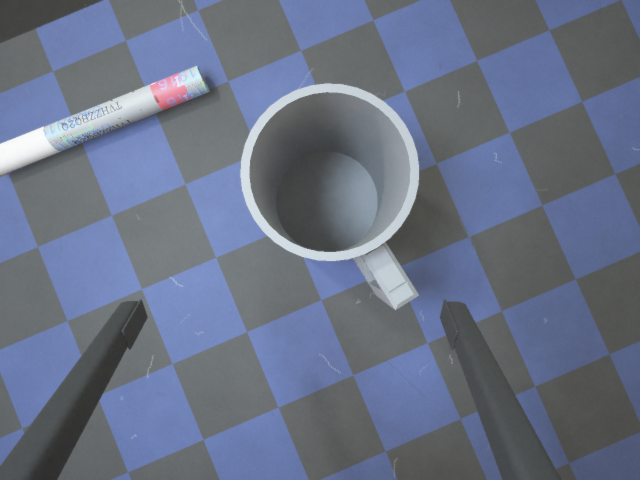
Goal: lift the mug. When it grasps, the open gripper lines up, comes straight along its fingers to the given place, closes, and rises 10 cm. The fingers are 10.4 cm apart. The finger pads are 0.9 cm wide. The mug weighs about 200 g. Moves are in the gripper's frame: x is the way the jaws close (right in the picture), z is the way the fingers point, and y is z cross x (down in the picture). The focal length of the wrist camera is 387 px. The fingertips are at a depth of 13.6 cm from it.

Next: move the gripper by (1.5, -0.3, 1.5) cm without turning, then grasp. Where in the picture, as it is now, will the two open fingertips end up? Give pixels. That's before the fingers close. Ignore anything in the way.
(197, 276) and (471, 276)

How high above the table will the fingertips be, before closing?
9.8 cm

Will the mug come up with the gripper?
No.

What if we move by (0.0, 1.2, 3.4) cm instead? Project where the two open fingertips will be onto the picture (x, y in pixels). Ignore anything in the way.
(180, 276) and (416, 276)

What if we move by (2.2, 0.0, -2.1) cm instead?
(189, 355) and (529, 355)

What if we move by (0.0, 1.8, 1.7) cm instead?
(171, 311) and (423, 311)

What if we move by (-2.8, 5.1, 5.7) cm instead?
(156, 305) and (346, 305)
